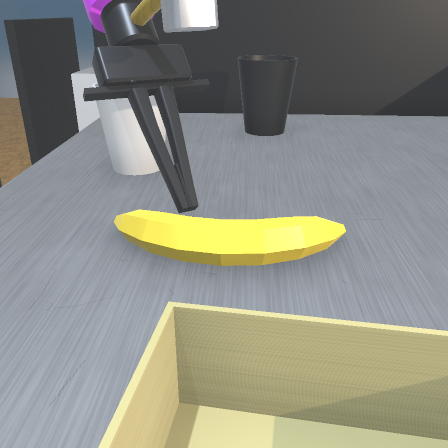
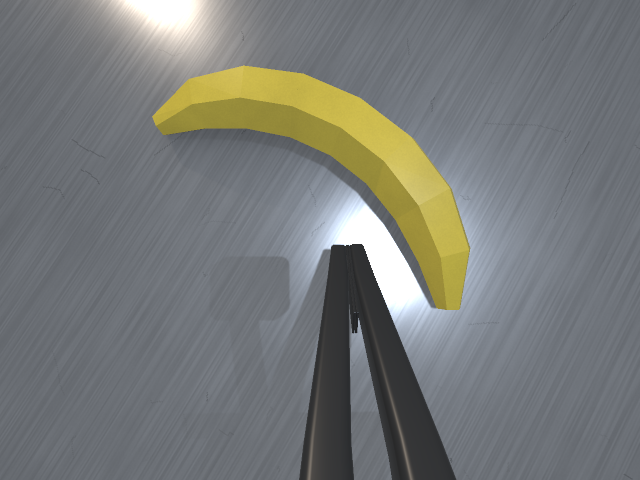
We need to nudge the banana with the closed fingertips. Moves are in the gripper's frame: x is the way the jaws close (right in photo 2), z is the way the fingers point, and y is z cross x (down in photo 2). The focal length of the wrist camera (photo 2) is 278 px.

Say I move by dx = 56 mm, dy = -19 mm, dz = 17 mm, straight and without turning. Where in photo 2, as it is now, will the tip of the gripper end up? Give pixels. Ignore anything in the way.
[457, 199]

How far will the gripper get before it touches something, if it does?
About 25 mm

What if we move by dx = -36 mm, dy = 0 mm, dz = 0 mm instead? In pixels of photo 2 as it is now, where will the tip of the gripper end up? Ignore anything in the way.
[273, 255]

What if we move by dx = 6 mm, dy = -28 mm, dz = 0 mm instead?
[363, 204]

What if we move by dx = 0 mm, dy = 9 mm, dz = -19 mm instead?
[349, 296]
